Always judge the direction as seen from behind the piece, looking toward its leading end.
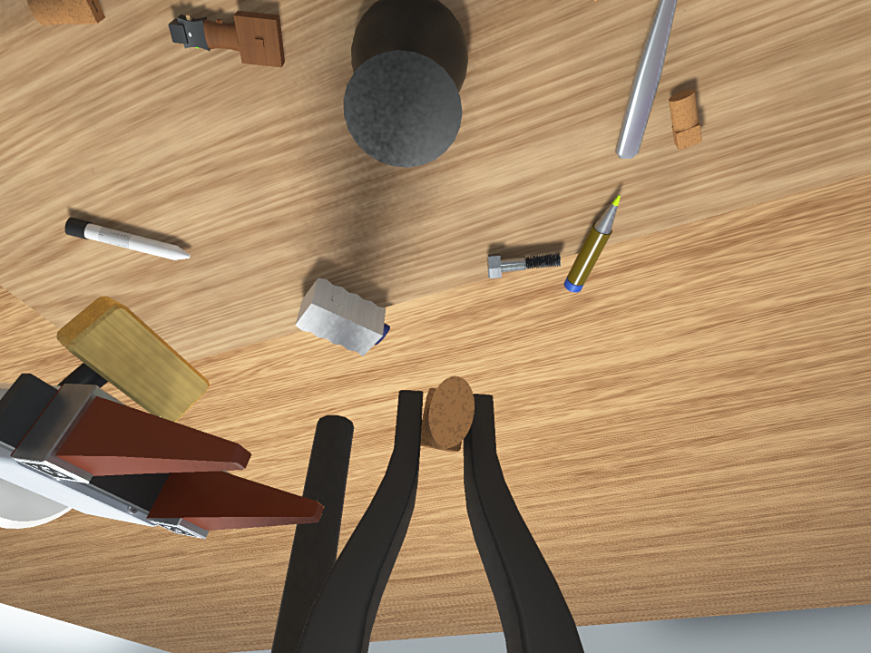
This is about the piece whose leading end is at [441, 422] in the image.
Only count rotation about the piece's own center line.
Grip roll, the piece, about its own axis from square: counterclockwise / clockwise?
Clockwise
